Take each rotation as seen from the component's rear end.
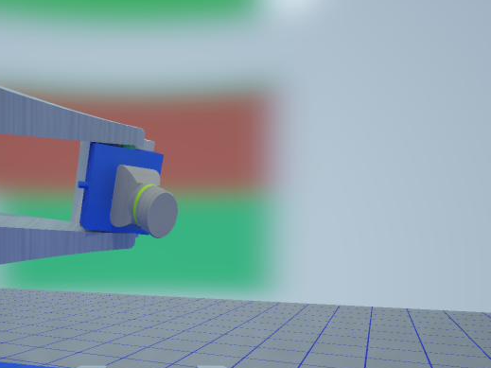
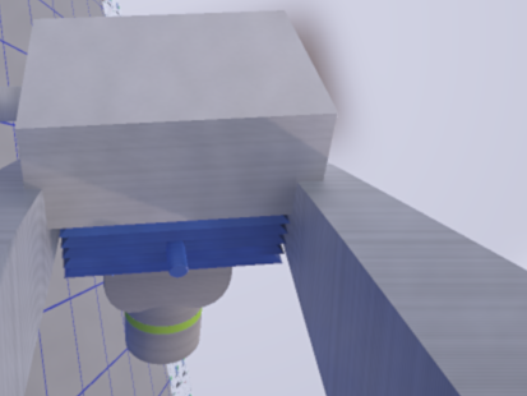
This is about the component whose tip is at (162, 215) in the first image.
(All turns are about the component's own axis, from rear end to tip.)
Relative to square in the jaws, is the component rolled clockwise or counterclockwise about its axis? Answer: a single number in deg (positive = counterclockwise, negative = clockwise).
5

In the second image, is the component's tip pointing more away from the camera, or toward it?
Away
